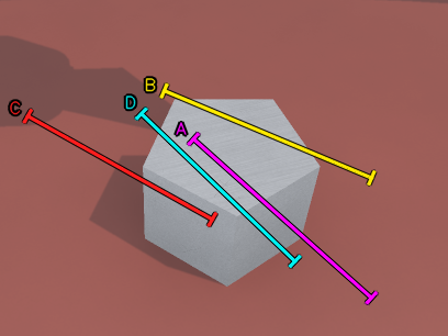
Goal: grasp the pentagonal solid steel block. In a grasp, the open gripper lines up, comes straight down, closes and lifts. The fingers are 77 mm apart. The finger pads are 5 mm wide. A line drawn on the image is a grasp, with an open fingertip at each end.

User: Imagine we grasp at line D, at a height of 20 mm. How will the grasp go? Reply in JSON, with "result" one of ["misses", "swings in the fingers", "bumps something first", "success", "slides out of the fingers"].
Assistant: {"result": "success"}
